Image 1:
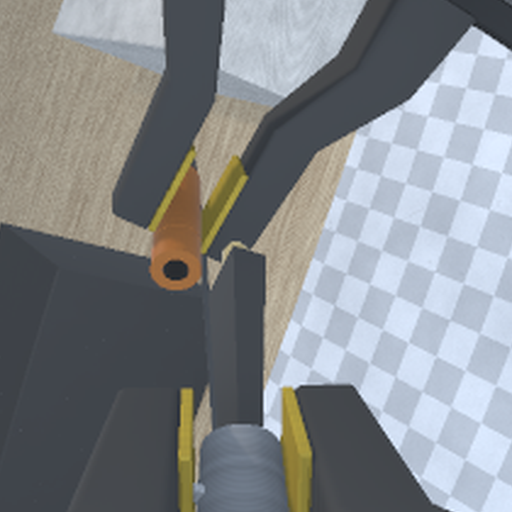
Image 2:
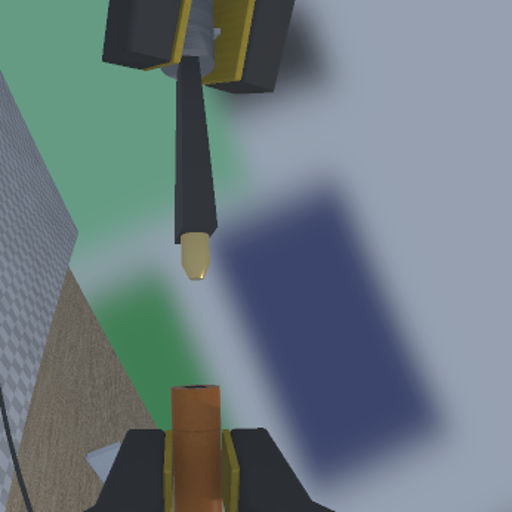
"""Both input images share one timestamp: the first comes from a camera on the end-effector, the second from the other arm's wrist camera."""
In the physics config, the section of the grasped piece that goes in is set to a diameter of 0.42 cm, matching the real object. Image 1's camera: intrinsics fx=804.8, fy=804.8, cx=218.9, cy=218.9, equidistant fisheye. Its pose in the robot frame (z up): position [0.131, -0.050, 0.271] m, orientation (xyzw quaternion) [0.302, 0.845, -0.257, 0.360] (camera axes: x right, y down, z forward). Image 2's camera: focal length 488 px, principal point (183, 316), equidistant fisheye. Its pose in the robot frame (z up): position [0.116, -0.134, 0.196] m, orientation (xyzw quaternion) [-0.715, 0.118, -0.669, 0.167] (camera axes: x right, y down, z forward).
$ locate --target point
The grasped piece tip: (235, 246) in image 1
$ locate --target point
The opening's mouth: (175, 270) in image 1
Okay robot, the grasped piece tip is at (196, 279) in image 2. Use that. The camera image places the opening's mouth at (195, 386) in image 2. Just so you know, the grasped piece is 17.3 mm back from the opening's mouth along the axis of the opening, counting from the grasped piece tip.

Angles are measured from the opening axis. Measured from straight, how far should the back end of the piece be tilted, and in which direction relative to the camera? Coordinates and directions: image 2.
3°, toward the camera

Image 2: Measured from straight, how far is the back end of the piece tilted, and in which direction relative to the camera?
3°, away from the camera

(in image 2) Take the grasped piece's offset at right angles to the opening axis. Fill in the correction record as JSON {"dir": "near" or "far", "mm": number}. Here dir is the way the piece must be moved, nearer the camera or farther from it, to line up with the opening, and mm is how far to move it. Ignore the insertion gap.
{"dir": "far", "mm": 20.2}

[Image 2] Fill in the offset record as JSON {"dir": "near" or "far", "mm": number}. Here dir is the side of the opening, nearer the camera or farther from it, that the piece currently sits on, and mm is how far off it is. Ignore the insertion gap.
{"dir": "near", "mm": 20.2}

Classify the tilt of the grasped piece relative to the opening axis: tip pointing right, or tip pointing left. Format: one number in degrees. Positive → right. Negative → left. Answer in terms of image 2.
0
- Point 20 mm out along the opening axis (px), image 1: (173, 347)
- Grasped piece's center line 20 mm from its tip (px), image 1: (238, 343)
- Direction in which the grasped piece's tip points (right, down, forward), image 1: [0.00, -0.60, 0.80]
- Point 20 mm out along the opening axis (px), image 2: (191, 279)
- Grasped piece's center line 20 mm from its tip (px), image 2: (191, 153)
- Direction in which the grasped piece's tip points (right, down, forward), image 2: [0.03, 0.99, -0.11]
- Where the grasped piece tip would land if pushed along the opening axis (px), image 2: (200, 398)
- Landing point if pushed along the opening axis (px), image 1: (231, 184)

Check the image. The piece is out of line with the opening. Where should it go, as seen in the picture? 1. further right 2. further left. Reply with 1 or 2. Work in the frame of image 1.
2

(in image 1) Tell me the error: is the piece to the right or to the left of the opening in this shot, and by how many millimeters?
To the right, 9.7 millimeters
